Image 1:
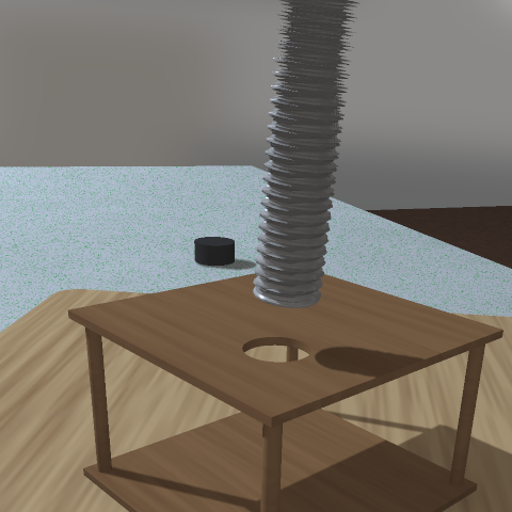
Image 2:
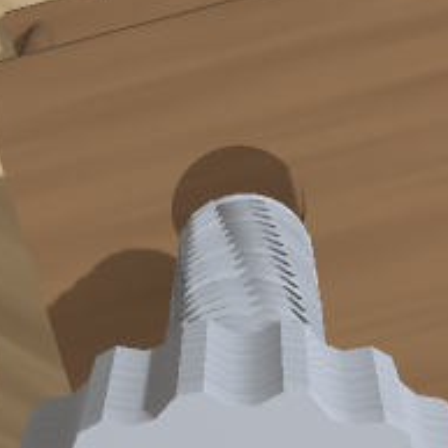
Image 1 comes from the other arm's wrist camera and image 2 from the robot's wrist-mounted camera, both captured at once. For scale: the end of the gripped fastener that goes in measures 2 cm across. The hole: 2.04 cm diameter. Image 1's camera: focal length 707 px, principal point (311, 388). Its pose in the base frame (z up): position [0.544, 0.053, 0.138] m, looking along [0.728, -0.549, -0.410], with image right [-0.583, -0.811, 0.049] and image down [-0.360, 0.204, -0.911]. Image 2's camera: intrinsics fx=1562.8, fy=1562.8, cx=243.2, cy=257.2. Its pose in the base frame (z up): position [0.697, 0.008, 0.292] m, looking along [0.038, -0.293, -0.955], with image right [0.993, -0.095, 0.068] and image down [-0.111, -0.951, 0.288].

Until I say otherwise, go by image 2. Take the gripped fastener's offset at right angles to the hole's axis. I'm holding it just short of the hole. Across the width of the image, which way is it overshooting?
To the left.

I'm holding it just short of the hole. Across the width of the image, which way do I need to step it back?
To the right.

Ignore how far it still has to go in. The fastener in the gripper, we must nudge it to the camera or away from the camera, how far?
To the camera, 2 mm.

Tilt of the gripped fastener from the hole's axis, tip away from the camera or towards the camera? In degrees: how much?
1 deg towards

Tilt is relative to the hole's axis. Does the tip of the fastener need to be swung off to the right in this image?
No.

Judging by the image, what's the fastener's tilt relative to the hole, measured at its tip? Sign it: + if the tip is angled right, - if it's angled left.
4°
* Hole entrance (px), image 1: (277, 348)
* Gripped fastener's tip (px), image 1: (286, 296)
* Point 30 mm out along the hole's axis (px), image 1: (280, 247)
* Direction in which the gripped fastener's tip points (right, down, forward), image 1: [-0.12, 0.89, 0.44]
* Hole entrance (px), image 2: (238, 210)
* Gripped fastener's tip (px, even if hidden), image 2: (245, 256)
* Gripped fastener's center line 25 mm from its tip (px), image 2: (245, 320)
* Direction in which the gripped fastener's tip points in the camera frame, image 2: [0.00, -0.33, 0.94]
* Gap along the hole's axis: 16 mm
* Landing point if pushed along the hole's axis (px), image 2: (238, 227)
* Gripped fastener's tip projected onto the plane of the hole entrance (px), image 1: (284, 347)

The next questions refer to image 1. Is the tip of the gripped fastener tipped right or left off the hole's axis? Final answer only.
Left
